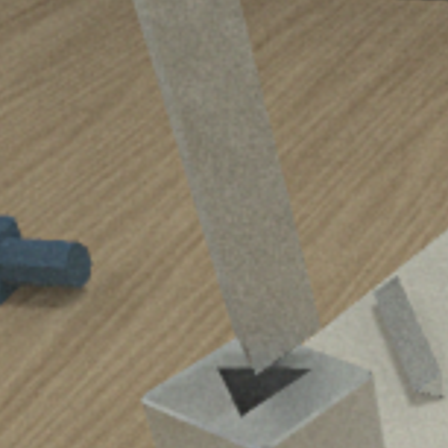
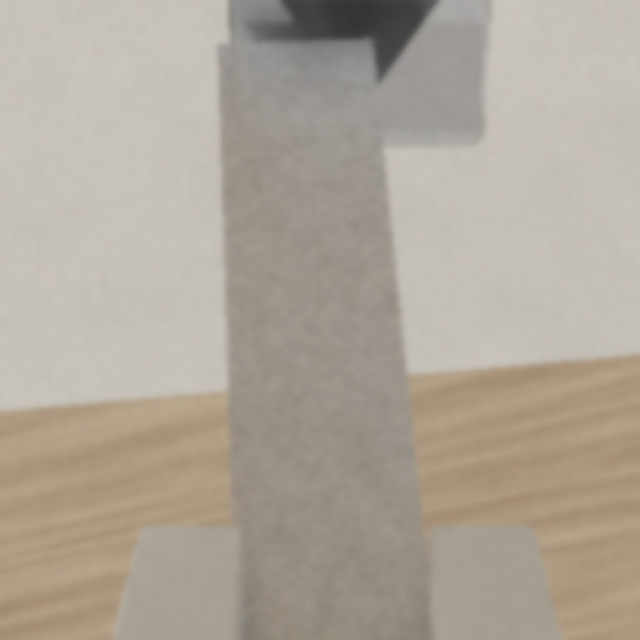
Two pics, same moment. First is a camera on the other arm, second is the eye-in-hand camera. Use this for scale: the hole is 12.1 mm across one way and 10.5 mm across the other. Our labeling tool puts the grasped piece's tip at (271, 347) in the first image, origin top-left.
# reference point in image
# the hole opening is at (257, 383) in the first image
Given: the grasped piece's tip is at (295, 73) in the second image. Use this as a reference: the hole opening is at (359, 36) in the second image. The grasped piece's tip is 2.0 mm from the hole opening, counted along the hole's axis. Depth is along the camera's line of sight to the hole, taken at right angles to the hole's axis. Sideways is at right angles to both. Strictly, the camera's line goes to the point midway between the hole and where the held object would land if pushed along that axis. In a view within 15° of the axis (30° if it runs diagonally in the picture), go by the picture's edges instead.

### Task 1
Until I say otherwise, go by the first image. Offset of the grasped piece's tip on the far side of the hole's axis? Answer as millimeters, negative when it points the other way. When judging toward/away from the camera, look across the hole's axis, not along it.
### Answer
4.4

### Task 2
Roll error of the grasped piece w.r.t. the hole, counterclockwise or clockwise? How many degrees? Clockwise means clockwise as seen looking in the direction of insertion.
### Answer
0 degrees

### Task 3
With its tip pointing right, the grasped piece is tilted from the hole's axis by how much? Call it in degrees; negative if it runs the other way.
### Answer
2

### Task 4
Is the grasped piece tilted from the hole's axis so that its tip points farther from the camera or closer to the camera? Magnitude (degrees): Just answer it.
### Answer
2 degrees farther

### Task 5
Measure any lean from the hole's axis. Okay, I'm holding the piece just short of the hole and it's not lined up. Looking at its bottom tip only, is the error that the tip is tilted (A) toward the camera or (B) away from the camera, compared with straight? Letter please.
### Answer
B
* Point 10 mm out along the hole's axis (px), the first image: (240, 312)
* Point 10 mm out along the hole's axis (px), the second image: (360, 119)
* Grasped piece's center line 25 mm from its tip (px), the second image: (310, 299)
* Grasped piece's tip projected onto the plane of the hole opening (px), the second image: (295, 57)
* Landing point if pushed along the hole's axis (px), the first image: (274, 361)
